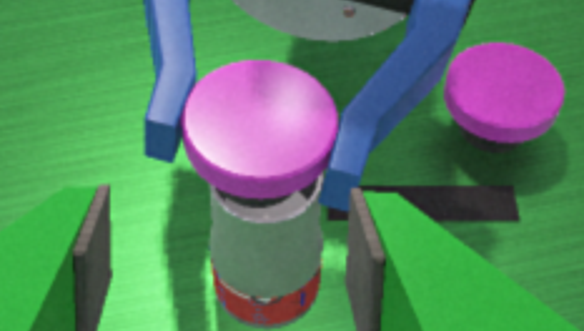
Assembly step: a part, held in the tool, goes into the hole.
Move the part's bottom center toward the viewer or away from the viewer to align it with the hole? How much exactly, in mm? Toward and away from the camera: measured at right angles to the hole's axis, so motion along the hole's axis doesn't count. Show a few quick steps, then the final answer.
Bottom at (257, 171), hole at (265, 174)
Gap along the axis ≈ 0.7 mm
Pushed straight in, it lands at (257, 172)
Its miss has a component of 1.7 px away from the viewer
Scale that way ≈ 2.55 px/mm
Offset = 1.7 / 2.55 = 0.7 mm
Answer: Toward, 0.7 mm
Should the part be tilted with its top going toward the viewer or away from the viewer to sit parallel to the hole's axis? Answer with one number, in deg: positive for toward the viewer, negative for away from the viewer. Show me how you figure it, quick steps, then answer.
Bottom at (257, 171)
20 mm back along its center line: (258, 132)
If it were straight, that would be at (256, 131)
The difference has a component of 0.5 px toward the viewer
At about 2.6 px/mm, that's 0.5 / 2.6 = 0.2 mm
Its top leans asin(0.2 / 20) = 1° that way, so its bottom points away from the viewer
Answer: -1
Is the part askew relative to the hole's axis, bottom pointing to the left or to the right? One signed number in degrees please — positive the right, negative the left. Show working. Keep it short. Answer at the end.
Bottom at (257, 171)
20 mm back along its center line: (258, 132)
If it were straight, that would be at (256, 131)
The difference has a component of 2.7 px to the right
At about 3.33 px/mm, that's 2.7 / 3.33 = 0.8 mm
Its top leans asin(0.8 / 20) = 2° that way, so its bottom points to the left
Answer: -2
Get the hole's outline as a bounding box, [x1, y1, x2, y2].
[213, 133, 318, 218]
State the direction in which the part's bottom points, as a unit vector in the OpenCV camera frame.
[0.00, 0.63, 0.78]
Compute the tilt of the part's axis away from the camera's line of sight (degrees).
36°
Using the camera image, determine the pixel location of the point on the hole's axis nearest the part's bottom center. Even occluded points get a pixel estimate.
(265, 172)
